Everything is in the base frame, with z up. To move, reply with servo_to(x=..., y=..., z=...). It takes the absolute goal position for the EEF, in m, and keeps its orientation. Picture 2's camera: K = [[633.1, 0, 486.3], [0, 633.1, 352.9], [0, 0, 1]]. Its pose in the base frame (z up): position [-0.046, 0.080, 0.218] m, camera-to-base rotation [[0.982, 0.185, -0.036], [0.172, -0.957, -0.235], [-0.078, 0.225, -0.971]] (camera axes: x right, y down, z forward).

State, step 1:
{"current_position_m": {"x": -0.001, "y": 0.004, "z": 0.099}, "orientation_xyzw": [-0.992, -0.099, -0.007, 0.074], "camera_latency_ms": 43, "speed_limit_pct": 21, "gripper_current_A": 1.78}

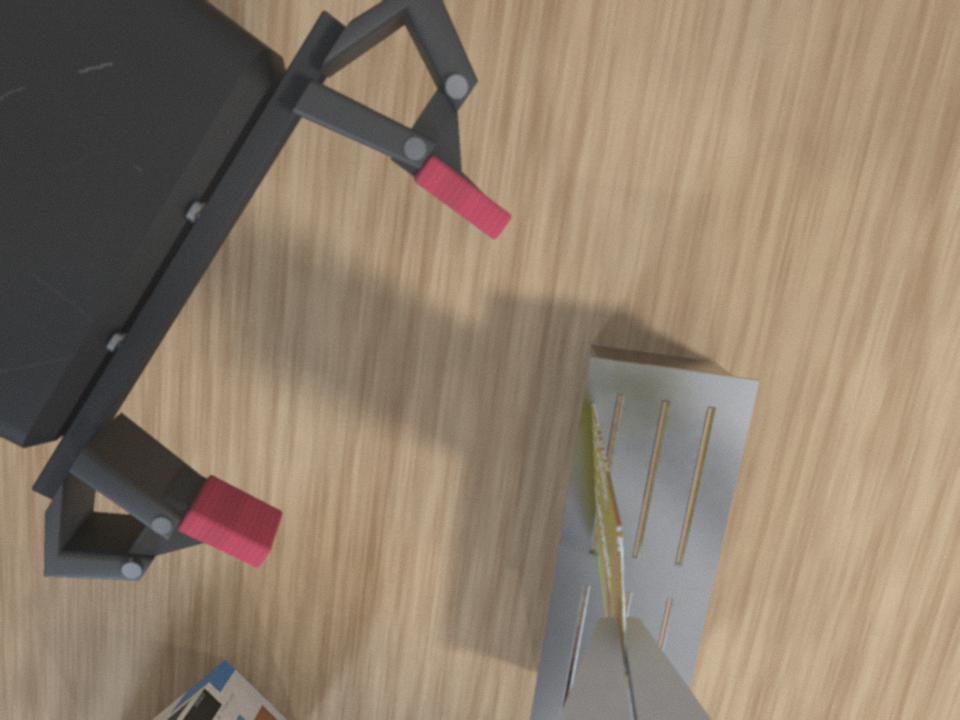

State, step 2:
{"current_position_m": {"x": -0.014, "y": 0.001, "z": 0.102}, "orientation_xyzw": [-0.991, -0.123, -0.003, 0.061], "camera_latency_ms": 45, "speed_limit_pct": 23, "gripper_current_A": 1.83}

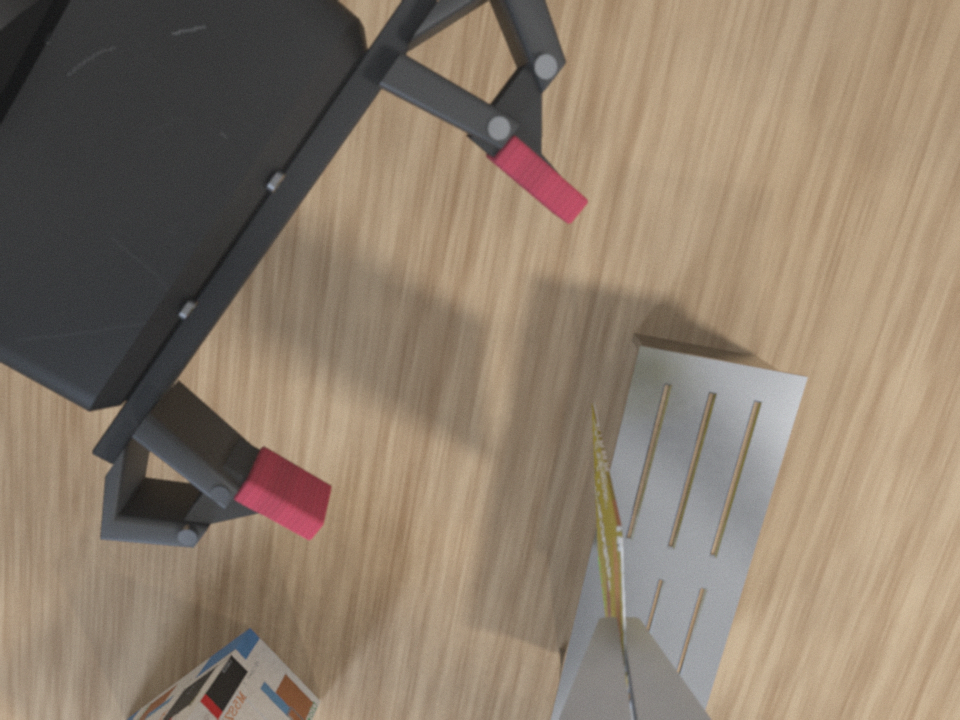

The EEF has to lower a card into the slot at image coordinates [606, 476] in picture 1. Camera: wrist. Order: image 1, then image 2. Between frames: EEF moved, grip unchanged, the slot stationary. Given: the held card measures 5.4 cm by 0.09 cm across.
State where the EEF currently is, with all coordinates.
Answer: {"x": -0.014, "y": 0.001, "z": 0.102}
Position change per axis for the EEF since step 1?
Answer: {"x": -0.013, "y": -0.003, "z": 0.003}
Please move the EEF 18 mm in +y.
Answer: servo_to(x=-0.014, y=0.019, z=0.102)
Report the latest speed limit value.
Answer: 23%
